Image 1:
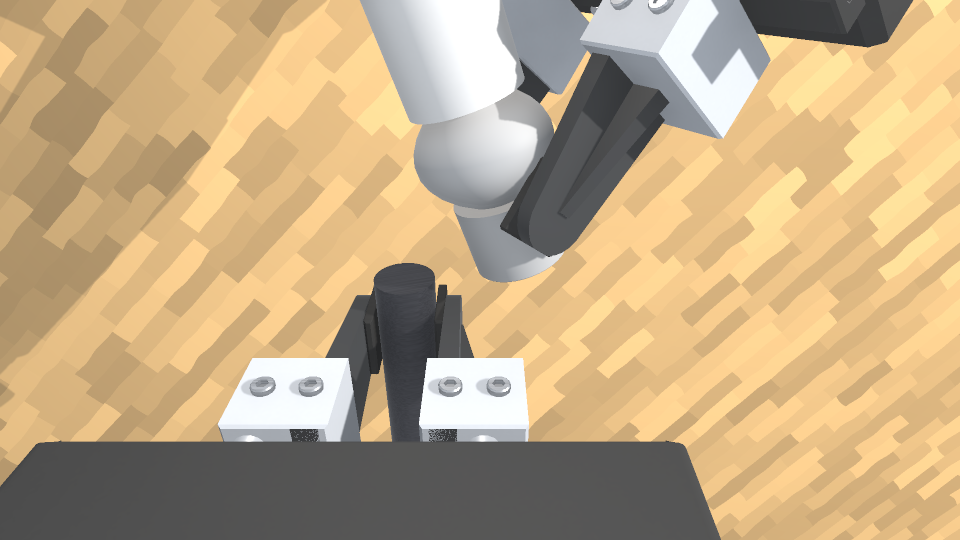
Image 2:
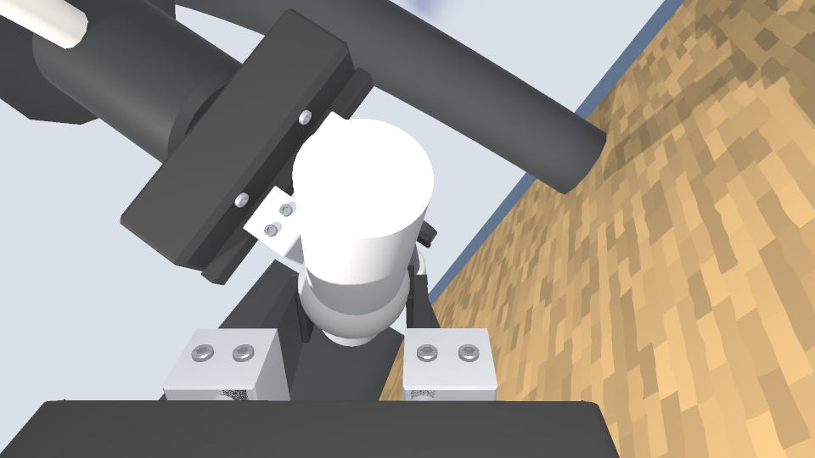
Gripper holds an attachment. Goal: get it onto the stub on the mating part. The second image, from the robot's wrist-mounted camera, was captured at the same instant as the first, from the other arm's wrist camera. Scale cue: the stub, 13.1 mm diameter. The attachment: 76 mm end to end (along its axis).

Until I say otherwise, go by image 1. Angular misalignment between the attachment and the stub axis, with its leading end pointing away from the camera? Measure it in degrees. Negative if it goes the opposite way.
0
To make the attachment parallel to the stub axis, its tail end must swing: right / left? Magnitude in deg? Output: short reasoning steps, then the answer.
Leading end at [521, 255]
50 mm back along its center line: [438, 19]
If it were straight, that would be at [531, 1]
The difference has a component of 92.8 px left
At about 5.78 px/mm, that's 92.8 / 5.78 = 16.1 mm
Its tail end leans asin(16.1 / 50) = 19° that way, so its leading end points right
So: 19° right
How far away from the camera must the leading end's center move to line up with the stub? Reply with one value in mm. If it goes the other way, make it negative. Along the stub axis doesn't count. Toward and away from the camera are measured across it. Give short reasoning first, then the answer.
Leading end at [521, 255], stub at [404, 278]
Gap along the axis ≈ 3.8 mm
Pushed straight on, it lands at [521, 270]
Its miss has a component of 4.7 px away from the camera
Scale that way ≈ 2.37 px/mm
Offset = 4.7 / 2.37 = 2.0 mm
So: -2.0
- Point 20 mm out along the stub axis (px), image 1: [397, 191]
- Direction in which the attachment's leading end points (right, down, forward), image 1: [0.32, 0.80, 0.50]
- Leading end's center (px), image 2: [351, 313]
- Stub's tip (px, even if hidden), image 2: [393, 240]
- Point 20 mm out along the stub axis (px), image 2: [388, 228]
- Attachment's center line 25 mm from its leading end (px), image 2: [354, 284]
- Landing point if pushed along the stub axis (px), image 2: [353, 313]
